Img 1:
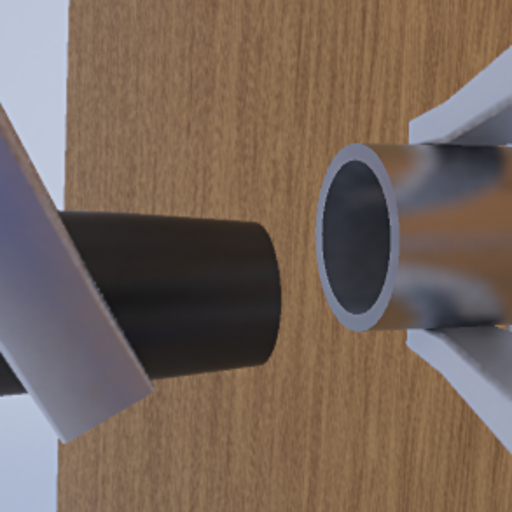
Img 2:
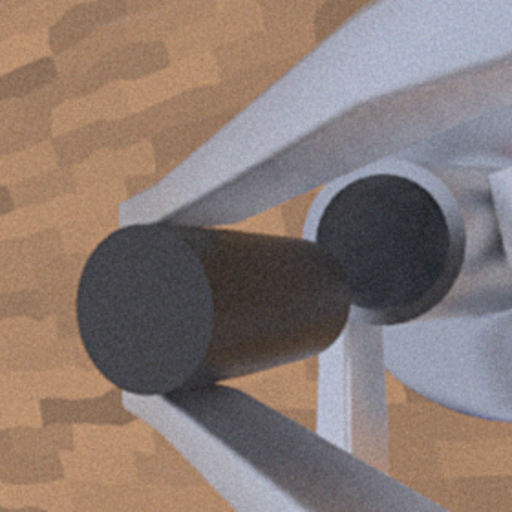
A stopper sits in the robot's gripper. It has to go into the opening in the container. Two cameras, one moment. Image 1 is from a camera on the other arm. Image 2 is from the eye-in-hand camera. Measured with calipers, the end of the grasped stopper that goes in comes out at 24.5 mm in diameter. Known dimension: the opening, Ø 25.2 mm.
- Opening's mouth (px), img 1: [353, 237]
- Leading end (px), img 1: [254, 293]
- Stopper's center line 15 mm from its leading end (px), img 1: [157, 296]
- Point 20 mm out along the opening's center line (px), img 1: [238, 238]
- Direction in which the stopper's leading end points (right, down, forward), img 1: [0.95, -0.01, 0.32]
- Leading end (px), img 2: [292, 298]
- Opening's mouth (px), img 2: [378, 242]
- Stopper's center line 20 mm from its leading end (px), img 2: [225, 303]
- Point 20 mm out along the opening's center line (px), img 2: [320, 243]
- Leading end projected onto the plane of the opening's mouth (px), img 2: [351, 294]
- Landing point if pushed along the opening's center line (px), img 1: [375, 289]
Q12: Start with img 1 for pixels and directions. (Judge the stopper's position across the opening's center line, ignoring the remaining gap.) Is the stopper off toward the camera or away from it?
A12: toward
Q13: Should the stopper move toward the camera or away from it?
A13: away
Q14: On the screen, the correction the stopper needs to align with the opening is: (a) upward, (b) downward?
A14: (a) upward
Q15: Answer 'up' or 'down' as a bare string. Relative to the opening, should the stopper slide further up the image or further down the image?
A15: up
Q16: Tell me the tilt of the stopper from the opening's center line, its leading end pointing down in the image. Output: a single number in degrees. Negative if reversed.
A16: 0
